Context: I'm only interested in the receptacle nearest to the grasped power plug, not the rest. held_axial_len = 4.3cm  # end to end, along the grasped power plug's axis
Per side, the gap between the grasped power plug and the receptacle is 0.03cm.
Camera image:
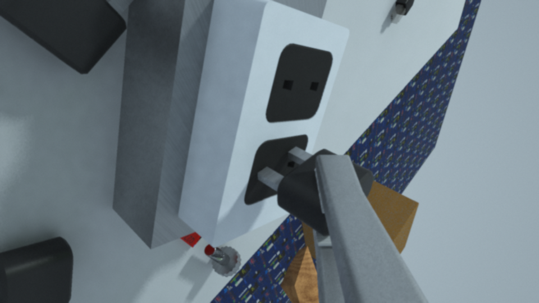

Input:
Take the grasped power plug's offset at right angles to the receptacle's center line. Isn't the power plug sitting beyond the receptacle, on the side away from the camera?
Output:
No
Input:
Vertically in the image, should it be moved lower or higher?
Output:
Lower
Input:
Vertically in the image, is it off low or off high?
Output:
High
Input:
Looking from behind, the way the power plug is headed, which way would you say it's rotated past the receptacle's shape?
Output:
Counterclockwise.
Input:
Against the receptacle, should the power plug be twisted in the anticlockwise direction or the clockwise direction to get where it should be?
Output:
clockwise
